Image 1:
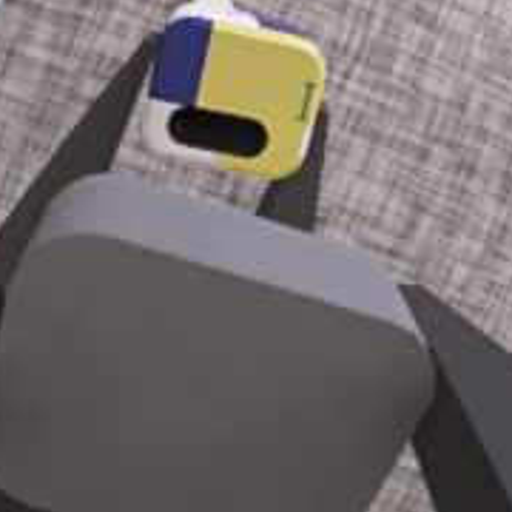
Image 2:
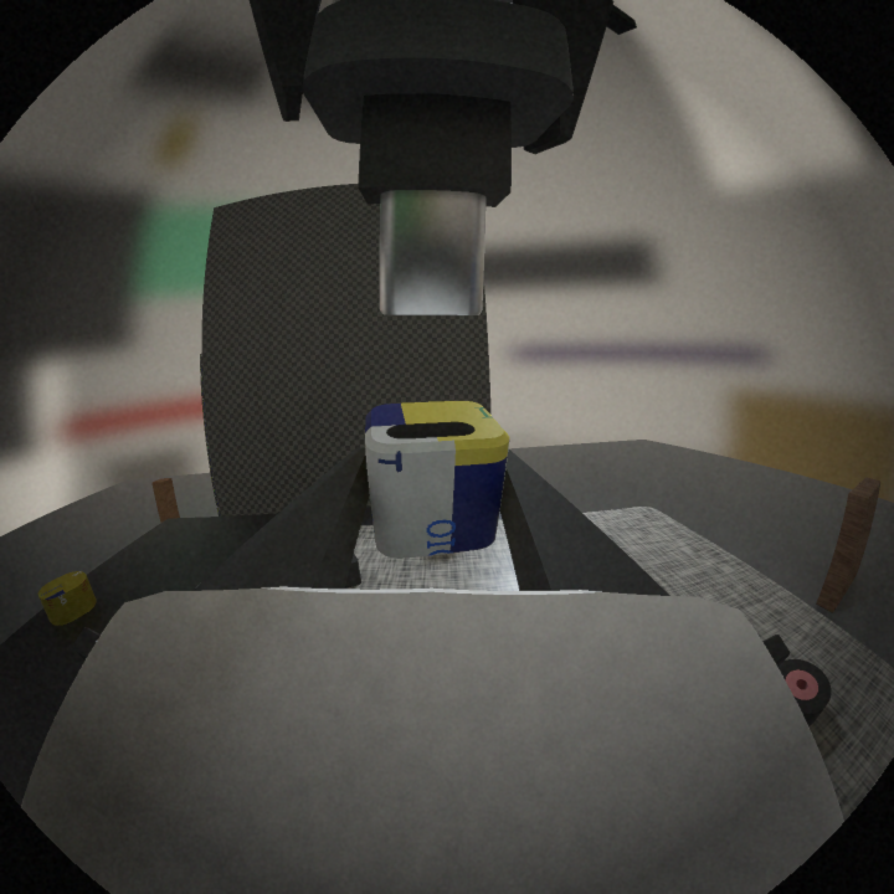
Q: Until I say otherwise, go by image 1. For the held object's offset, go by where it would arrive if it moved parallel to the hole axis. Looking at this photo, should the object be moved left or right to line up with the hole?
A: It should be moved right.

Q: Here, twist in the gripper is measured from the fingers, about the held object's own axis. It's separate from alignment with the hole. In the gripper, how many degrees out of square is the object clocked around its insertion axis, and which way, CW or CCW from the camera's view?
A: 18° CW

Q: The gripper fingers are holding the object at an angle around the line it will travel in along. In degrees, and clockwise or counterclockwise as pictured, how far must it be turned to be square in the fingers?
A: 18 degrees, counterclockwise

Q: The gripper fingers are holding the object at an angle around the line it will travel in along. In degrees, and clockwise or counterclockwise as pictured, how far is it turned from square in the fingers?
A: 18 degrees, clockwise

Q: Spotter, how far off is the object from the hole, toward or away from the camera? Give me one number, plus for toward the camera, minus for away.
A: -8.3 mm

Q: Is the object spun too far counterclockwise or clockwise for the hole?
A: Clockwise

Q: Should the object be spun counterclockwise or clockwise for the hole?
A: Counterclockwise

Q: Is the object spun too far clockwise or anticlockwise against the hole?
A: clockwise
